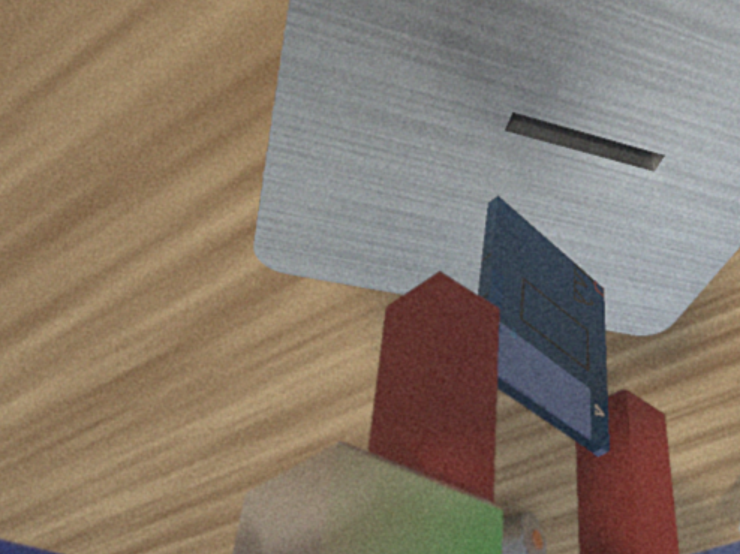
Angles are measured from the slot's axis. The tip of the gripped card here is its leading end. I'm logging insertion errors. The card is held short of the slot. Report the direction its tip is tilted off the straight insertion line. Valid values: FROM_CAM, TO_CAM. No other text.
FROM_CAM

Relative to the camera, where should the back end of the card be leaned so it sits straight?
Away from the camera

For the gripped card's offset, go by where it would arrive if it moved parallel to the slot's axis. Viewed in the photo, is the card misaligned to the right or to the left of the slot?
Left

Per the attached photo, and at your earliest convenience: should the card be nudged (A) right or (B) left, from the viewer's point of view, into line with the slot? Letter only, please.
A

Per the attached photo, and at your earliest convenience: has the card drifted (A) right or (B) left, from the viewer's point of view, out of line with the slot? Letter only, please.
B

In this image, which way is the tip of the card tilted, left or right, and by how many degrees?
Right, 6 degrees

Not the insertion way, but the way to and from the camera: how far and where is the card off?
7.7 mm too far from the camera

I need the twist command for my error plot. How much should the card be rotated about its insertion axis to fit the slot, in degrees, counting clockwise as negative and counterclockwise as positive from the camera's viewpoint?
25°
